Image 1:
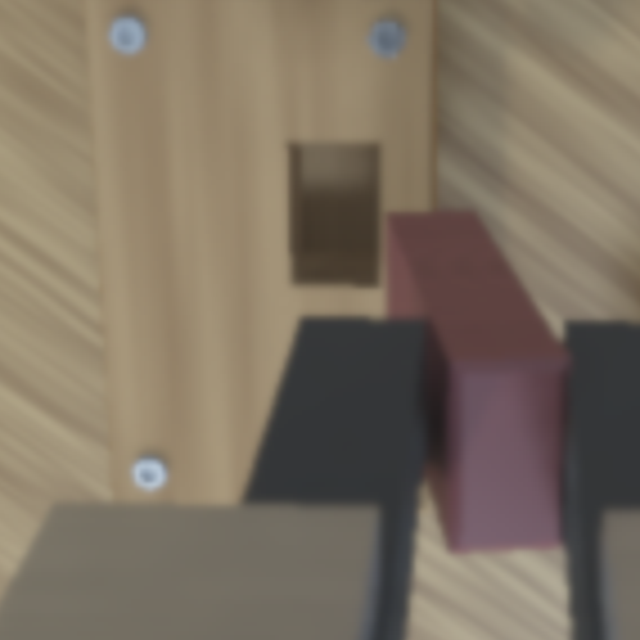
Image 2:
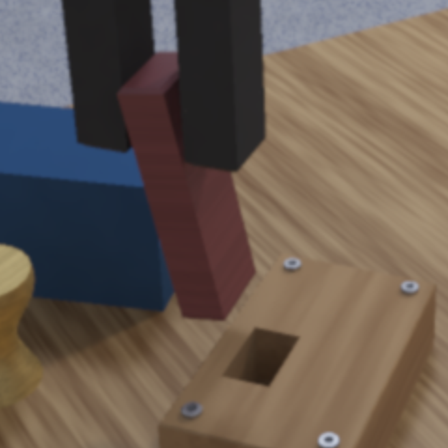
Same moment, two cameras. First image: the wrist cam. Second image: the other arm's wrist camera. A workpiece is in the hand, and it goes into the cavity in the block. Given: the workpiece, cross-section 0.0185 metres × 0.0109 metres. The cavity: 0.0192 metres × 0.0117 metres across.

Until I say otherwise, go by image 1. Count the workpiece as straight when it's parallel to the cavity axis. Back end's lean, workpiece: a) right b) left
a
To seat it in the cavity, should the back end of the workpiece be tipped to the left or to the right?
left
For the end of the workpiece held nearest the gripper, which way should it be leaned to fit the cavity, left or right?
left
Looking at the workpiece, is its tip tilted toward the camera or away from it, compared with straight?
away
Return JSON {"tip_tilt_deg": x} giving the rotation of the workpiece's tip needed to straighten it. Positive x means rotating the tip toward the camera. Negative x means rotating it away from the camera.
{"tip_tilt_deg": 6}
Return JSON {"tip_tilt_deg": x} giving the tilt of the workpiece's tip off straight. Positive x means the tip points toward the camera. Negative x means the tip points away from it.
{"tip_tilt_deg": -6}
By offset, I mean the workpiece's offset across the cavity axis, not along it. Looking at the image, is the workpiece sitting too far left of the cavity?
No
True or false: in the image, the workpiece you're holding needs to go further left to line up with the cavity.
True
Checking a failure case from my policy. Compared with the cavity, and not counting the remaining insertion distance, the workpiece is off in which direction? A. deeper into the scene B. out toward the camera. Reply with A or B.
A
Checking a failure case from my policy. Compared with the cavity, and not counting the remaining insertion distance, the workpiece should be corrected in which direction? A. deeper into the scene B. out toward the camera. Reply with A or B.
B
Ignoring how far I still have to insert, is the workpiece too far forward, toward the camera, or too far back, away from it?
It's too far back.
